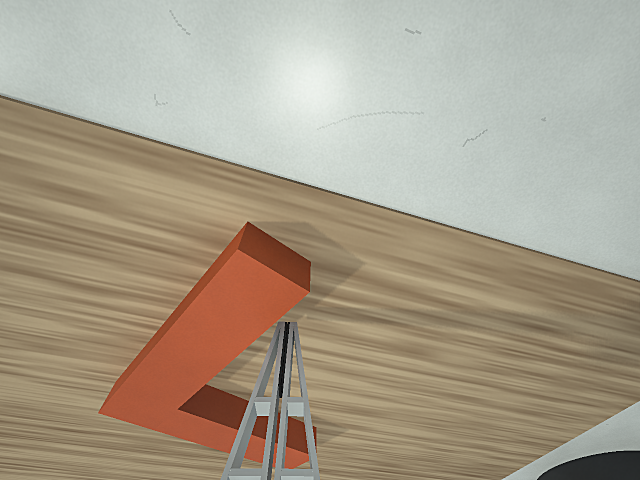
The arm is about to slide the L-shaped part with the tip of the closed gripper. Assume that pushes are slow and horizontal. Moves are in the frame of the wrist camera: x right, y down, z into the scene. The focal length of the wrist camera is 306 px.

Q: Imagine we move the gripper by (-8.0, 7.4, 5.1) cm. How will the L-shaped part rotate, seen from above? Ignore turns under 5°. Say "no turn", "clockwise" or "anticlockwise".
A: no turn
